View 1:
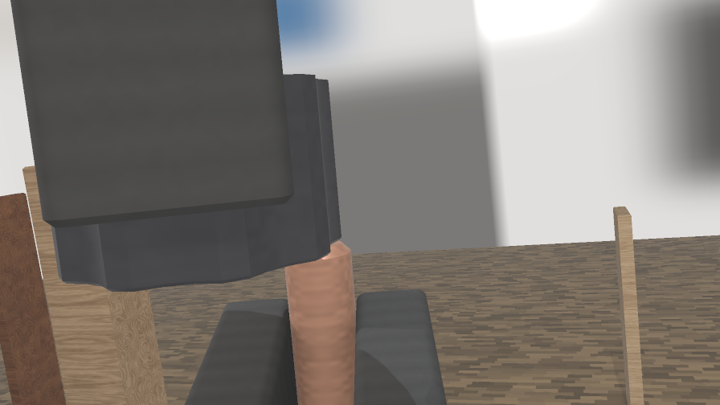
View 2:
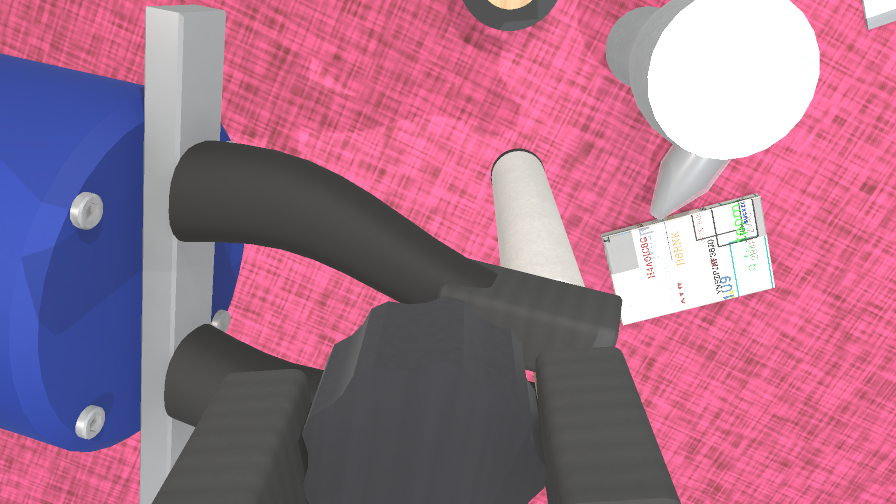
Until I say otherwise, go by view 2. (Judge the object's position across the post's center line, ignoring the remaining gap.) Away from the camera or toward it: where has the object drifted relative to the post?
Toward it
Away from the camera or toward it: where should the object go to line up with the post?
Away from it
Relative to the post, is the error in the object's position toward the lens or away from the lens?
Toward the lens
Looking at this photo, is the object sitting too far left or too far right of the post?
It's sitting too far left.
